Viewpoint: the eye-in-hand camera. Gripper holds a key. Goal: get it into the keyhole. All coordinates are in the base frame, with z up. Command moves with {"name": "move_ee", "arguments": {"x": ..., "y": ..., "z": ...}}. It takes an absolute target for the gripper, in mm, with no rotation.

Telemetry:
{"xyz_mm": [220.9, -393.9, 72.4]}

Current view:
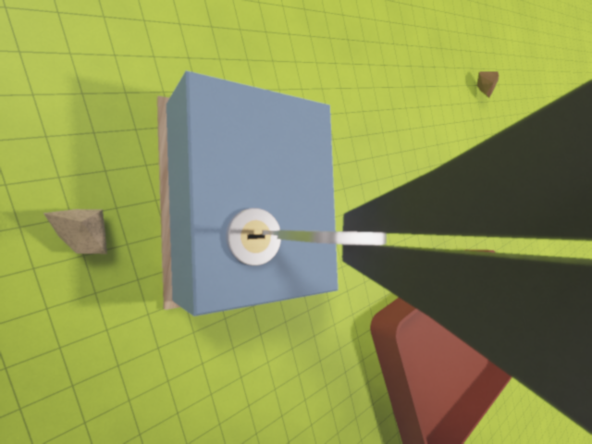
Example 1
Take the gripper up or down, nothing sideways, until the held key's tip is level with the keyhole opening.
{"name": "move_ee", "arguments": {"x": 220.9, "y": -393.9, "z": 68.0}}
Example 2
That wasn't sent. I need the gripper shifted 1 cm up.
{"name": "move_ee", "arguments": {"x": 220.9, "y": -393.9, "z": 82.4}}
